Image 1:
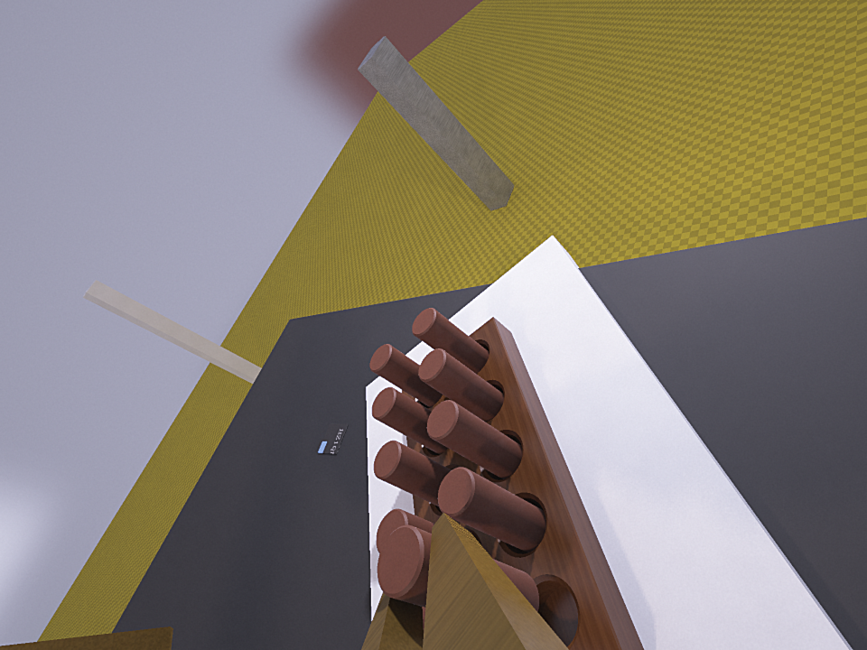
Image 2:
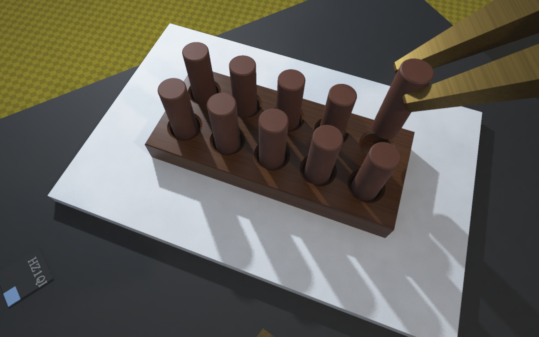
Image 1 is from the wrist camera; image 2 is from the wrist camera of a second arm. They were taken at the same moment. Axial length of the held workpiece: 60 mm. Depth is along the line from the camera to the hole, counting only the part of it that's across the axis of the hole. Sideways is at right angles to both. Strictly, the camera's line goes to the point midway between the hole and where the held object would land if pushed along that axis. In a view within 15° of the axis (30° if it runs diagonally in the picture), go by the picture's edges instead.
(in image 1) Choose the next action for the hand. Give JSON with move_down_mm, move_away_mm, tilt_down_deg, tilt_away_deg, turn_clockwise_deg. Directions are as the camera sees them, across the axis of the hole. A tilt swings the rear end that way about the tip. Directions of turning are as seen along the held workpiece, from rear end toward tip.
{"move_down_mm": 1.0, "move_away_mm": 0.7, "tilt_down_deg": 0, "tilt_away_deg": 0, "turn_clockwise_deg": 0}
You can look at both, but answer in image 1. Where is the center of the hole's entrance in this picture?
(547, 614)
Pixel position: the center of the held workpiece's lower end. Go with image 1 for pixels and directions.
(517, 600)
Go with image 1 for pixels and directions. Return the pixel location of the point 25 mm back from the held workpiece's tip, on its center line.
(473, 585)
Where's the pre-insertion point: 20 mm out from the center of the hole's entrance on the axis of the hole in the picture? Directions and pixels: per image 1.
(516, 604)
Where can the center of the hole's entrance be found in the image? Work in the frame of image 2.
(377, 145)
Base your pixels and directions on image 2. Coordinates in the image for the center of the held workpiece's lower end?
(385, 128)
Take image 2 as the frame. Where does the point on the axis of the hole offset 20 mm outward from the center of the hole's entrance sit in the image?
(385, 130)
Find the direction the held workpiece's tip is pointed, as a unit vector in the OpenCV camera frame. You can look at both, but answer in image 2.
[-0.02, 0.46, 0.89]
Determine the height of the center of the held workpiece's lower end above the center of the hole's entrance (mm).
21
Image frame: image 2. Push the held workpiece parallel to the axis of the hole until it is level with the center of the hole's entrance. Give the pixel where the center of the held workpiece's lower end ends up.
(376, 143)
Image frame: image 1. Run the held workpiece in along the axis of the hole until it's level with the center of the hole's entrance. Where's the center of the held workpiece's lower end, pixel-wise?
(549, 611)
